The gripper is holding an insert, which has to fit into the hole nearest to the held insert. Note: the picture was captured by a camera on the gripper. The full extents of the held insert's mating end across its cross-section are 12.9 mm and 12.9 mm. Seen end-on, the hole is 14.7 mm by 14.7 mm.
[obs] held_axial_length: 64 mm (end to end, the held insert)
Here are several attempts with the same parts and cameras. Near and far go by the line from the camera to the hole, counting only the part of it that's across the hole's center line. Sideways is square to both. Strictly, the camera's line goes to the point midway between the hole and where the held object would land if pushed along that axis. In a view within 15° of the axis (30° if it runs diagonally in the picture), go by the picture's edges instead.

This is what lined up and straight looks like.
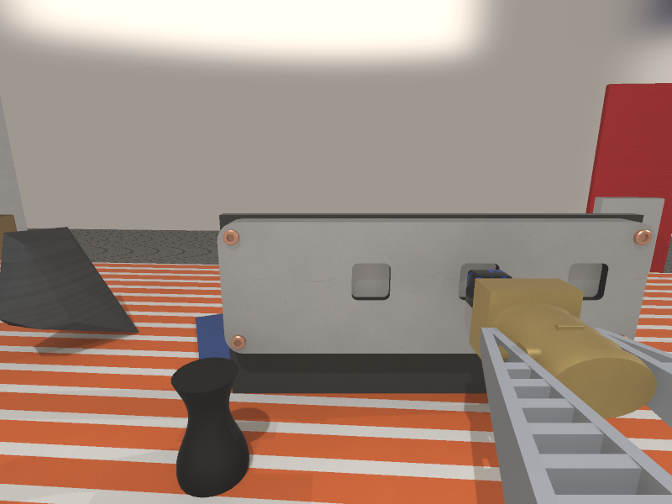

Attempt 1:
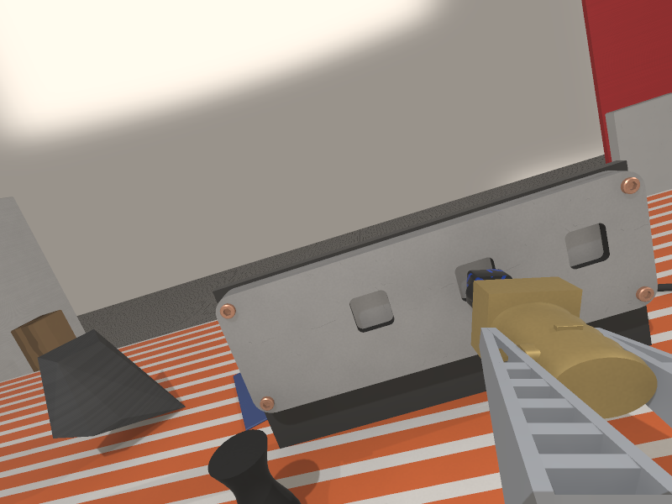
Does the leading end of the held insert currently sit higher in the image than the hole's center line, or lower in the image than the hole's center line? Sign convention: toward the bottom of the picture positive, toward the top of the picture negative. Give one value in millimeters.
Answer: +1.7

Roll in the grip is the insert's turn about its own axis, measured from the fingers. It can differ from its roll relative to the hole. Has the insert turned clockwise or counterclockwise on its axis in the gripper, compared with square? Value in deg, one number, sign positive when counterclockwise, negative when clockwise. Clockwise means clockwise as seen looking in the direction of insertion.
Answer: +3

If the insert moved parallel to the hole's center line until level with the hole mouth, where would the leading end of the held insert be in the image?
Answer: [481, 284]

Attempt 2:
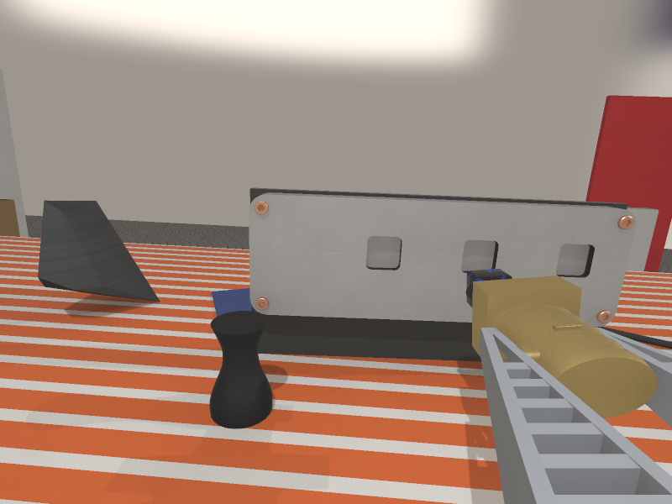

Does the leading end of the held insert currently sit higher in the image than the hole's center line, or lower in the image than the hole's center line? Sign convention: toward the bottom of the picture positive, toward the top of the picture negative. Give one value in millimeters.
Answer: +4.8

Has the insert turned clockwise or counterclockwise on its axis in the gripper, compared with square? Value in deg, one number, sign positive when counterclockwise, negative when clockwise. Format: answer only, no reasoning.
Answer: +4

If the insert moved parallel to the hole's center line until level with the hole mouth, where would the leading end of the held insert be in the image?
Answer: [462, 267]

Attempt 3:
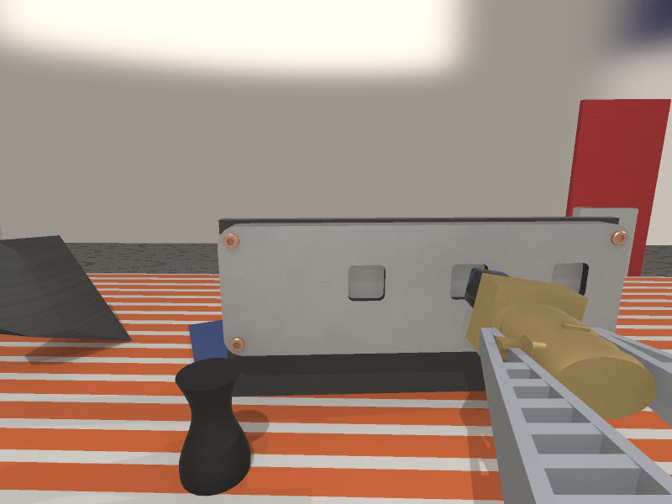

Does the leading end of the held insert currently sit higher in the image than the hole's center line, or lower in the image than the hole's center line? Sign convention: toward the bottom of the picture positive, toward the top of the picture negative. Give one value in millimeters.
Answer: -1.9

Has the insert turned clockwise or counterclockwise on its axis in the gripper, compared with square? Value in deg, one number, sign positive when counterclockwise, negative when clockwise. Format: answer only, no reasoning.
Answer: -9

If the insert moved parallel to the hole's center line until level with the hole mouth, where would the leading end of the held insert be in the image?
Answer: [471, 277]

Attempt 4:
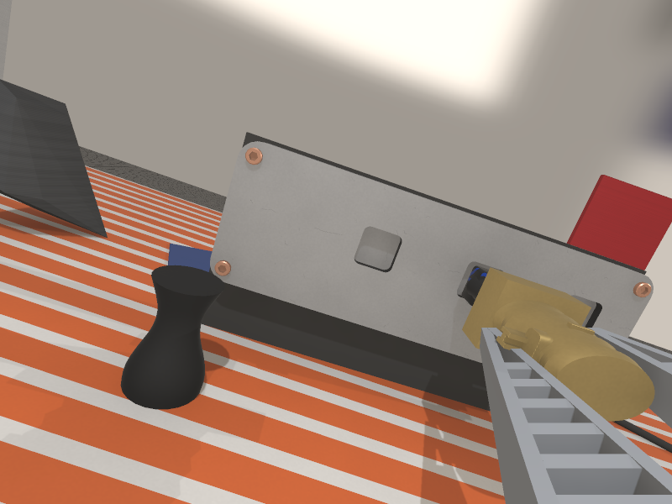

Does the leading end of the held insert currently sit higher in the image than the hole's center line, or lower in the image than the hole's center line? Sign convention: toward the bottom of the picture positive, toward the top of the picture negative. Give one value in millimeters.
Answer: -0.2

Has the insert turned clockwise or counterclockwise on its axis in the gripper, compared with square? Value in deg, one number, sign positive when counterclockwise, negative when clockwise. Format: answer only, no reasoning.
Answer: -19

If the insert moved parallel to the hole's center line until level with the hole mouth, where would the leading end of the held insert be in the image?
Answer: [480, 283]

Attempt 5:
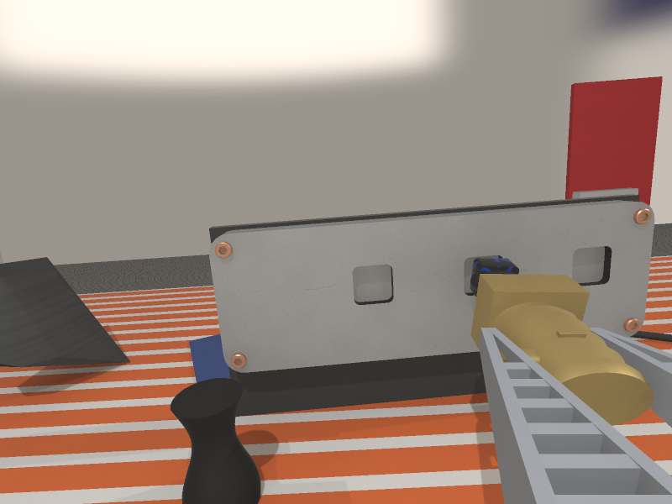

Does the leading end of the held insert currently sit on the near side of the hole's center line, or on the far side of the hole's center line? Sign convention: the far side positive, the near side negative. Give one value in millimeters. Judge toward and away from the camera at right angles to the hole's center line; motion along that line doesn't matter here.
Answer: +0.6

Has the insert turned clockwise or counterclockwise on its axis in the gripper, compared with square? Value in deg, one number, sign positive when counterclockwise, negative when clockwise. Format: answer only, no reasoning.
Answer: 0

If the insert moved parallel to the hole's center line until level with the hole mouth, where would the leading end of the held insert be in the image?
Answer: [487, 272]
